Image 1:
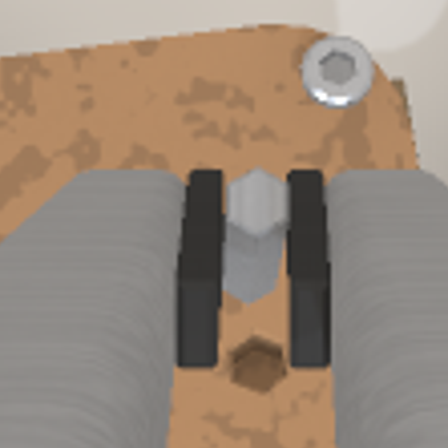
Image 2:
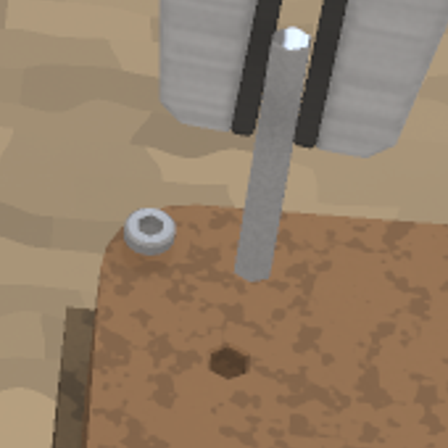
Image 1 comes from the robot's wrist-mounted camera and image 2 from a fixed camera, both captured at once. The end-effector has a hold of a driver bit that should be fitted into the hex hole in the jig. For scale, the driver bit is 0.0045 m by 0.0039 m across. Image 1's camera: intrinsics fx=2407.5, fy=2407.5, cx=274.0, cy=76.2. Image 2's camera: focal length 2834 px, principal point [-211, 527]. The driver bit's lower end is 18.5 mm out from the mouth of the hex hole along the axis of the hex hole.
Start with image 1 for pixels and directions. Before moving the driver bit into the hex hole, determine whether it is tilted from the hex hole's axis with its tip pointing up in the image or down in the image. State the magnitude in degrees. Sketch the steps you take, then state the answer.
Tip at [248, 275]
30 mm back along its center line: [257, 205]
If it were straight, that would be at [249, 136]
The difference has a component of 68.0 px down in the image
At about 15.2 px/mm, that's 68.0 / 15.2 = 4.5 mm
Its top leans asin(4.5 / 30) = 9° that way, so its tip points up in the image
So: 9° up
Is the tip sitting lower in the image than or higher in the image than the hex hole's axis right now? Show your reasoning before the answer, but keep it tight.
Tip at [248, 275], hex hole at [258, 361]
Gap along the axis ≈ 18.5 mm
Pushed straight in, it lands at [248, 341]
Its miss has a component of 19.8 px up in the image
Scale that way ≈ 12.0 px/mm
Offset = 19.8 / 12.0 = 1.6 mm
So: Higher
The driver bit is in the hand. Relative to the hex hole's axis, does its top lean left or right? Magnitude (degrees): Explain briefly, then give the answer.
Tip at [248, 275]
30 mm back along its center line: [257, 205]
If it were straight, that would be at [249, 136]
The difference has a component of 8.4 px right
At about 16.09 px/mm, that's 8.4 / 16.09 = 0.5 mm
Its top leans asin(0.5 / 30) = 1° that way, so its tip points left
So: 1° right
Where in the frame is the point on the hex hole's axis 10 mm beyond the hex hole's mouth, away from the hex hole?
[259, 327]
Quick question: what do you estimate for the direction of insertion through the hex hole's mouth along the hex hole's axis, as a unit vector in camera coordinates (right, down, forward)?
[-0.01, 0.37, 0.93]
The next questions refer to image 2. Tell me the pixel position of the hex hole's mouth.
[228, 361]
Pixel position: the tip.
[252, 270]
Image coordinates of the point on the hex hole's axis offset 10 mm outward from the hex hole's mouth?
[238, 306]
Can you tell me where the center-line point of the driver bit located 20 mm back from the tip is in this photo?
[276, 127]
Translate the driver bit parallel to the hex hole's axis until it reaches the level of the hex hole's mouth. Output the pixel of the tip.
[233, 373]
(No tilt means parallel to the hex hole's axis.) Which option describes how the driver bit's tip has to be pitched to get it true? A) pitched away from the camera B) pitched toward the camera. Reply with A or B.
A
